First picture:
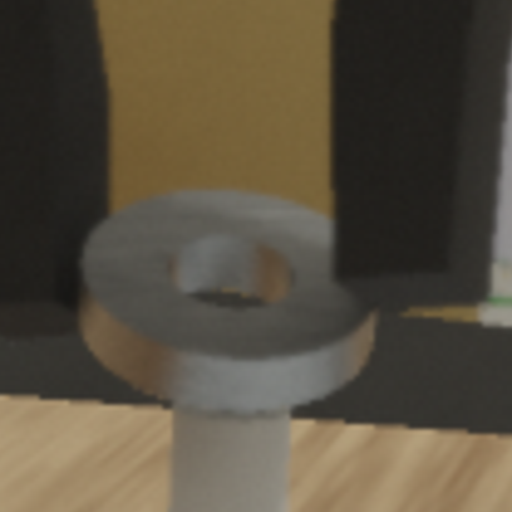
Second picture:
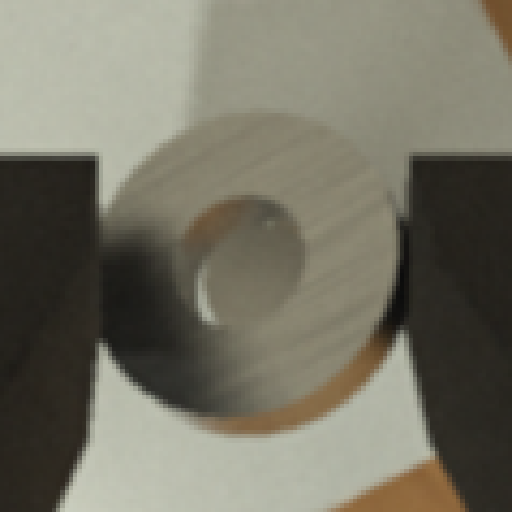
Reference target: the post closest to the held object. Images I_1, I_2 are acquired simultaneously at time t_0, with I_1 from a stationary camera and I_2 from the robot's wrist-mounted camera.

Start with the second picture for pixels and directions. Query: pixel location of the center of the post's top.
(262, 283)
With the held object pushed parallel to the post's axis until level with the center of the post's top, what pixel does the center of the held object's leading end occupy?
(272, 279)
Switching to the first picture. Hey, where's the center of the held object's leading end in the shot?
(225, 325)
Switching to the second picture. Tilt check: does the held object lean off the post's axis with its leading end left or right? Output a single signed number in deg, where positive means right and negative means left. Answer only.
11
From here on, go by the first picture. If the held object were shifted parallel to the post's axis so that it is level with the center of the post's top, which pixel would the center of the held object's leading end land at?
(221, 408)
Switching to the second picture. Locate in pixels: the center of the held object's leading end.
(261, 285)
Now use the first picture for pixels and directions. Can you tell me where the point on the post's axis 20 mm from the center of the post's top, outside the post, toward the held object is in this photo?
(244, 126)
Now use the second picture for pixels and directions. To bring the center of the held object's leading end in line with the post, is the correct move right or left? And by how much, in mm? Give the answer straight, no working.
Left, 1 mm
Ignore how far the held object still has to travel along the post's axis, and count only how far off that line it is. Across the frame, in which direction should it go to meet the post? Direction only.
left
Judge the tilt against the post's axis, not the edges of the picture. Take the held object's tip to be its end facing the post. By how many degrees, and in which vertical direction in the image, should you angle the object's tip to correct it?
23° up
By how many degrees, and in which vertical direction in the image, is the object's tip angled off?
23° down
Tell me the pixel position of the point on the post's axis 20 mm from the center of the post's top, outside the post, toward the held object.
(218, 305)
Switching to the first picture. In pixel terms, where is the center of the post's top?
(232, 408)
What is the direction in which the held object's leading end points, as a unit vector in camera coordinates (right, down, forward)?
[-0.10, 0.84, 0.54]
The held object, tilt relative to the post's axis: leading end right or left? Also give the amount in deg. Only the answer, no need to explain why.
Left, 4°
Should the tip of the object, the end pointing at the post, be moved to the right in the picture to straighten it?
Yes
